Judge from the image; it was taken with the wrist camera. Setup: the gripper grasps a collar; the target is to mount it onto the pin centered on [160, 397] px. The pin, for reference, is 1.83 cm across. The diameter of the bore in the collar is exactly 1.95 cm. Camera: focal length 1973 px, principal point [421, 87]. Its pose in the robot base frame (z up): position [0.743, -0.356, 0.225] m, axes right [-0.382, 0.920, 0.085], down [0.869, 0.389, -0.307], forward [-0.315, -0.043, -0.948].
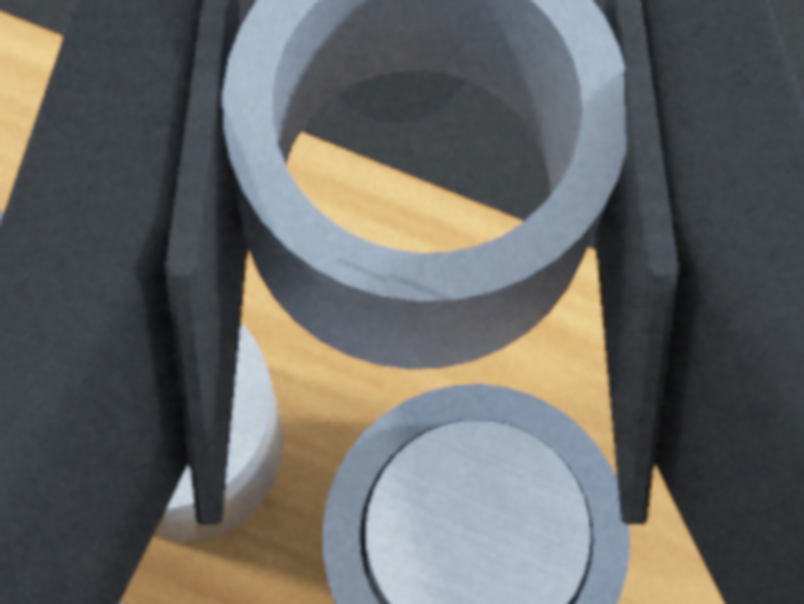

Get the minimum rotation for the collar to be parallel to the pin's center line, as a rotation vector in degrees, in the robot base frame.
[1, 1, 0]
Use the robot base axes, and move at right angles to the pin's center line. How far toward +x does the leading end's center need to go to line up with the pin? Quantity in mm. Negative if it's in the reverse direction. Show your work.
Move to the right ≈ -20.9 mm, along [-0.38, 0.92, 0.07]
Move toward the bottom of the picture ≈ 9.8 mm, along [0.92, 0.38, 0.03]
x: -20.9 × -0.38 + 9.8 × 0.92 = 17.0 mm
So: 17.0
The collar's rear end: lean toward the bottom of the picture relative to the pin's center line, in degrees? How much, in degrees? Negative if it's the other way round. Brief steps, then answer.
Leading end at [417, 196]
20 mm back along its center line: [427, 103]
If it were straight, that would be at [422, 106]
The difference has a component of 3.6 px toward the top of the picture
At about 15.03 px/mm, that's 3.6 / 15.03 = 0.2 mm
Its rear end leans asin(0.2 / 20) = 1° that way, so its leading end points toward the bottom of the picture
So: -1
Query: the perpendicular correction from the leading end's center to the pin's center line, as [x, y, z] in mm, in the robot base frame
[17.0, -15.5, -1.1]
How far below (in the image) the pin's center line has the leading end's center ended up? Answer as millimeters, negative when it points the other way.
-9.8
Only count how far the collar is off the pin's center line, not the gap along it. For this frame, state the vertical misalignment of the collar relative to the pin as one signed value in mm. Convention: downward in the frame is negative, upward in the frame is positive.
+9.8 mm
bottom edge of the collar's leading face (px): [416, 370]
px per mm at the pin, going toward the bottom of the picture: 12.0
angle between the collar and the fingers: 60°
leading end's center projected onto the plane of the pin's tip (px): [411, 284]
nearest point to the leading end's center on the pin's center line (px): [121, 327]
